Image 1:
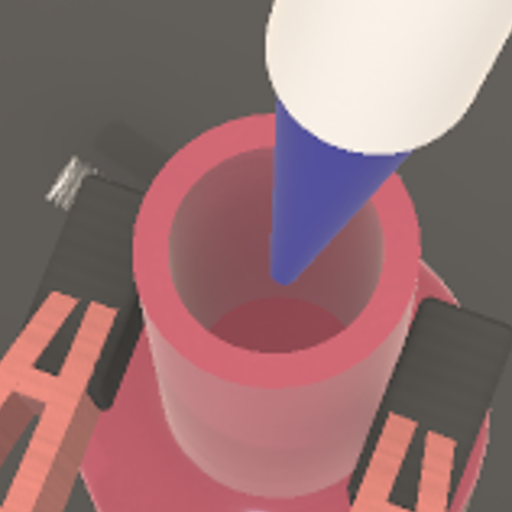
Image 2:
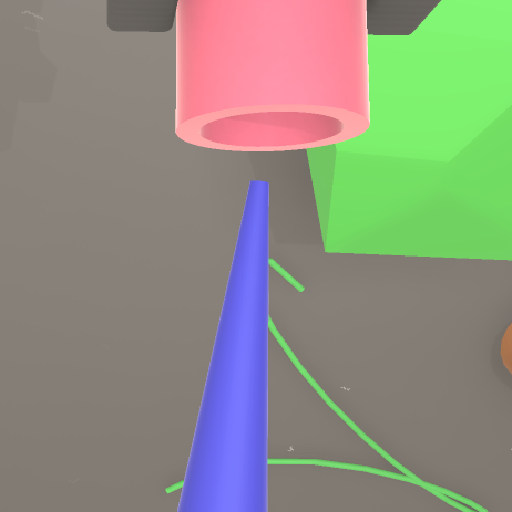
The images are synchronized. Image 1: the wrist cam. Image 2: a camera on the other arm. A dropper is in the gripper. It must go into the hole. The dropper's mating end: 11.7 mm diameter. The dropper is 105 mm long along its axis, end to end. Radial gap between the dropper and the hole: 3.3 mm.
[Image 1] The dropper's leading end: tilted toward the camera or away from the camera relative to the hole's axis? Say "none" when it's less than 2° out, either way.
none
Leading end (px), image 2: x=259, y=182
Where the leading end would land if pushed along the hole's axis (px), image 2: x=258, y=123
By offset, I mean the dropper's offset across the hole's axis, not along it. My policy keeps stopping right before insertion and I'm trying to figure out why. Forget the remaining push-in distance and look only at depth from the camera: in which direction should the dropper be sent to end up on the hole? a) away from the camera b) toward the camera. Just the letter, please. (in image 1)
a
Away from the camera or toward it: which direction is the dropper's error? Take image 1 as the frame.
Toward the camera.
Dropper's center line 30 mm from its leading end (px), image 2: x=232, y=426
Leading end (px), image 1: x=284, y=270
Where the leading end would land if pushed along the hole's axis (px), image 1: x=284, y=296
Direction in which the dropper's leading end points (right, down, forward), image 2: [0.13, -0.99, 0.09]
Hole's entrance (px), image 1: x=275, y=249
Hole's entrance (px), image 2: x=270, y=130
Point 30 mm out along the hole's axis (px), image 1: x=273, y=124
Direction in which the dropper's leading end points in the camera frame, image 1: [-0.02, 0.20, 0.98]
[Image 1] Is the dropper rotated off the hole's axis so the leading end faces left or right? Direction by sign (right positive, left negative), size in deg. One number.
-7
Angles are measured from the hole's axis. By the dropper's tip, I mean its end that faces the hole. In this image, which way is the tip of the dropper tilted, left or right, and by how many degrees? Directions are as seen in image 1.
Left, 7 degrees
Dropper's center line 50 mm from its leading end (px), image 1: x=383, y=29
